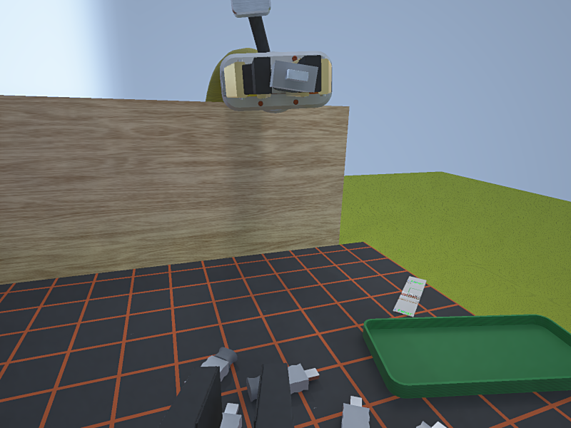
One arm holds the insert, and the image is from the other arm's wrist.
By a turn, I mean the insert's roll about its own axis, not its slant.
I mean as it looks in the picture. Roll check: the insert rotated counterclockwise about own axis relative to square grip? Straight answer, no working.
No
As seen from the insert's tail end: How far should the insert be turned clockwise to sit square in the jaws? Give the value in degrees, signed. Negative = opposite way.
10
